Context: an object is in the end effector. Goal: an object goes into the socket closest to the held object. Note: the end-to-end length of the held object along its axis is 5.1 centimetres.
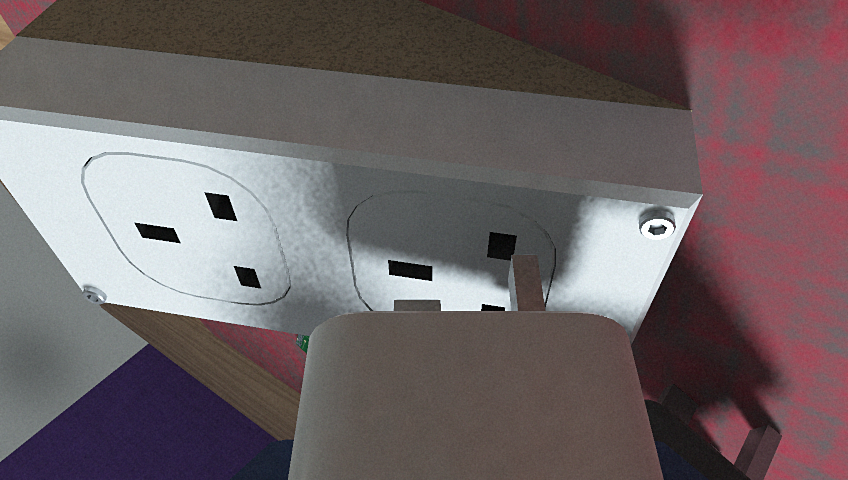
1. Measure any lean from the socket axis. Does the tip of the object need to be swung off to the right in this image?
Yes.
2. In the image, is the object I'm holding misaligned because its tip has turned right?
No
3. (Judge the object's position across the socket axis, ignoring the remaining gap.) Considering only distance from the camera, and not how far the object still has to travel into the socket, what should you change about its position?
Move it farther from the camera
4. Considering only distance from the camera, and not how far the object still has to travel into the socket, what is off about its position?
It is too close to the camera
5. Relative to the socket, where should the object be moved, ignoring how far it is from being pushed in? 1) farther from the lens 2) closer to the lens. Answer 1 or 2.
1
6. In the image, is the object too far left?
No
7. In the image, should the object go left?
Yes
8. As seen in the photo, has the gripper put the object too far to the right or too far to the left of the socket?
It has put it too far to the right.
